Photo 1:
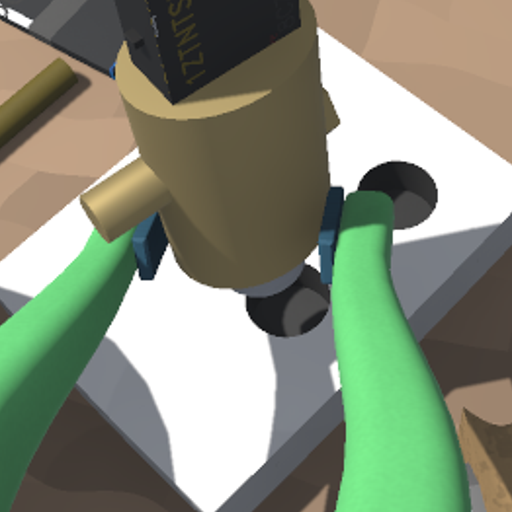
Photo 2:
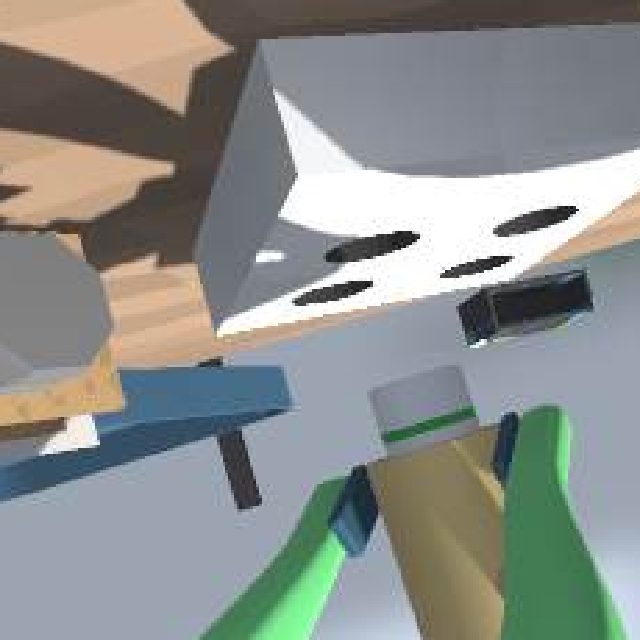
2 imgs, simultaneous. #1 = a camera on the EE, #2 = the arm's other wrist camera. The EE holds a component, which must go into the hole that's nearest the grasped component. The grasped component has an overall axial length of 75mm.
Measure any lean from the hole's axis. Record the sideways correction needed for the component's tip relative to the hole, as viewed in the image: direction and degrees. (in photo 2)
Right, 2°

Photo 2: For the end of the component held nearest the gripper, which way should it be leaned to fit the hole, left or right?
left

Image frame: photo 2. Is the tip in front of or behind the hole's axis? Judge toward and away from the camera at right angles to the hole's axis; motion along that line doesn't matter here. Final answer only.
in front

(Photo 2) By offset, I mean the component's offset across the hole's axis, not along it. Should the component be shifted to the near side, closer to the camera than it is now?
No

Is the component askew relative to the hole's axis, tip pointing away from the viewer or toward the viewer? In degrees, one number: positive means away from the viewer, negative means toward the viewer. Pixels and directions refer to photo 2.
-3

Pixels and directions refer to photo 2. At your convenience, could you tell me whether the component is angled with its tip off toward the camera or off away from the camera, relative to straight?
Toward

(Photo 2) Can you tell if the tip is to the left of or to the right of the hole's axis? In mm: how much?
right, 0.6 mm
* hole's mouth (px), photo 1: (287, 298)
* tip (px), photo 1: (260, 258)
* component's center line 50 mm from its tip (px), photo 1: (219, 58)
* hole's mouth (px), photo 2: (372, 247)
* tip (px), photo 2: (413, 377)
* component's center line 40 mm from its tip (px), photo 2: (487, 606)
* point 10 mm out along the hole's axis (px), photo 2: (388, 303)
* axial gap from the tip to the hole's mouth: 23.6 mm
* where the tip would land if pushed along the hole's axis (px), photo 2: (374, 240)
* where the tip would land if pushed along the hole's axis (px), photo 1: (274, 316)
